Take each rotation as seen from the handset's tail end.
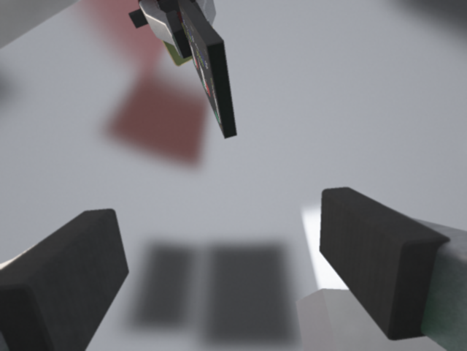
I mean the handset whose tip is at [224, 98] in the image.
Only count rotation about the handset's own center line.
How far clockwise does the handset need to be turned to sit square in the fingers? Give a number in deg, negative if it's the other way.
7
